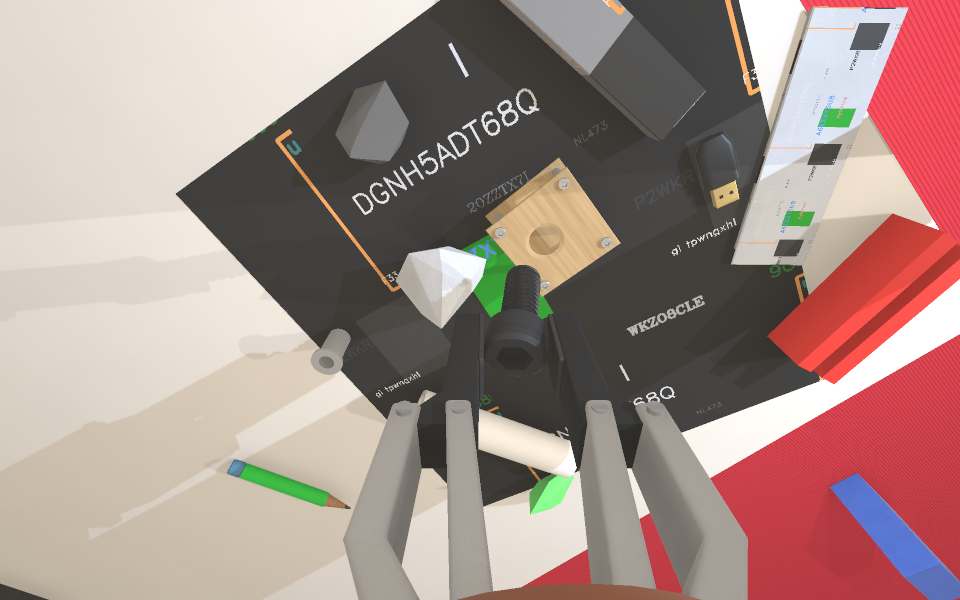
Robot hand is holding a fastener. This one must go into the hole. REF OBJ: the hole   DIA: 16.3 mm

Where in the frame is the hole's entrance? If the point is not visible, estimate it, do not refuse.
(544, 241)

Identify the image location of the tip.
(523, 277)

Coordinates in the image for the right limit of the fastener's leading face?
(539, 275)

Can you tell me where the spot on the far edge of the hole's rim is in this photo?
(548, 255)

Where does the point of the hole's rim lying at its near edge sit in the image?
(541, 227)

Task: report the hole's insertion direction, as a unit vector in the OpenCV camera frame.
[0.00, -0.49, 0.87]

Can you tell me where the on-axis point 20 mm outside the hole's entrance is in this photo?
(550, 256)

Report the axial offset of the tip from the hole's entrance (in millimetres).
34.6

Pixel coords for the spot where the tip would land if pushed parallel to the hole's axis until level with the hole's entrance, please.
(518, 249)

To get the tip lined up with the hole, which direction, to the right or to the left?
Right

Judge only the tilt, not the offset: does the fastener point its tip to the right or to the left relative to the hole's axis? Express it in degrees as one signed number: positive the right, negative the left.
11.6

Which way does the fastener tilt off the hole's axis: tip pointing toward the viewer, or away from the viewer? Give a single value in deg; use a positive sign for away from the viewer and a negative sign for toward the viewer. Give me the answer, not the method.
-10.1

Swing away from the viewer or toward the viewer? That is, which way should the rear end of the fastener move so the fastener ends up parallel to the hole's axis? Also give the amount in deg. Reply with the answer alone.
10.1 degrees toward

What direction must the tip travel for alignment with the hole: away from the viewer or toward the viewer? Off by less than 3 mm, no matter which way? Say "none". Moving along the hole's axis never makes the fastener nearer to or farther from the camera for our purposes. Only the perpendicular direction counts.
none
